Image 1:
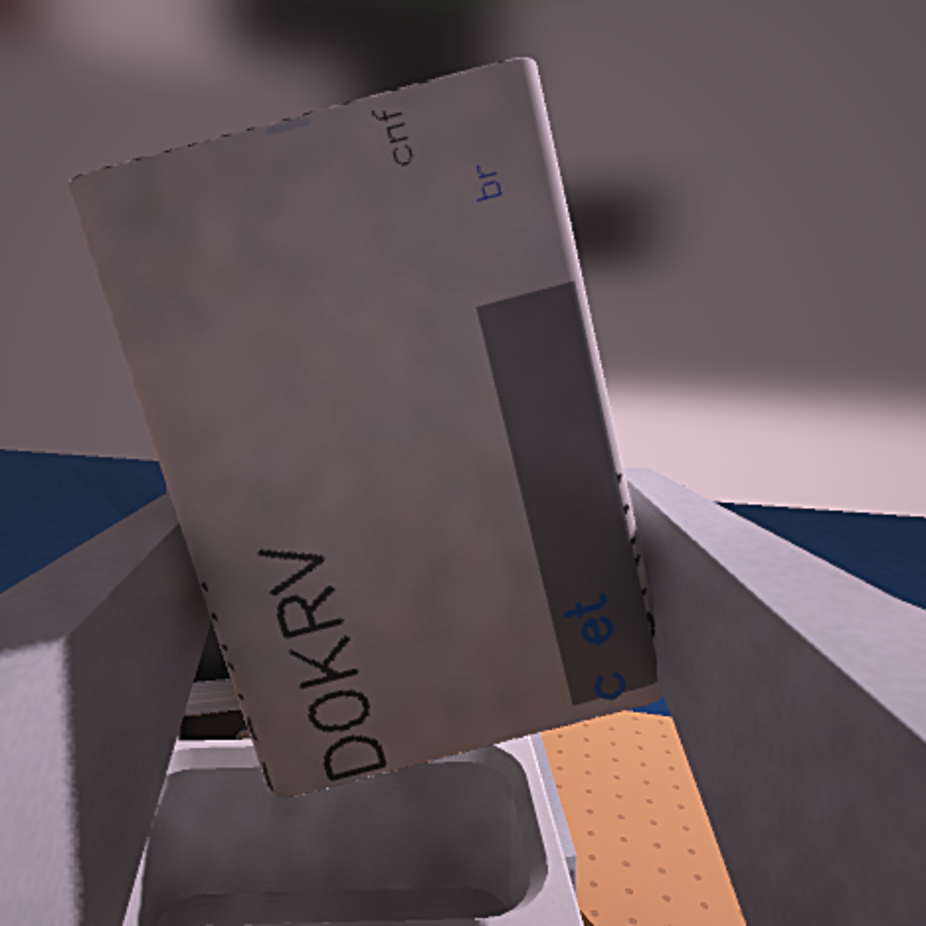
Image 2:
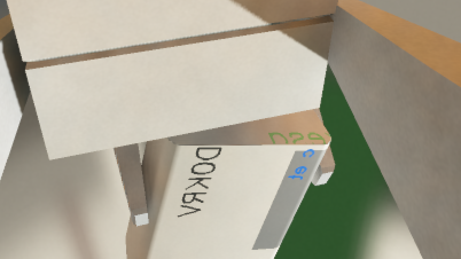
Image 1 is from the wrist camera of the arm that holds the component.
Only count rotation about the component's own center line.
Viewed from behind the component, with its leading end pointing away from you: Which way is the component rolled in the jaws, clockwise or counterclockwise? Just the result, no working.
counterclockwise
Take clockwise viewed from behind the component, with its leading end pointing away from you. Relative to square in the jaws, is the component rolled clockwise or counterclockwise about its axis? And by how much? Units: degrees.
2° counterclockwise
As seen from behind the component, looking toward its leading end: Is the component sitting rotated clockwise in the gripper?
no
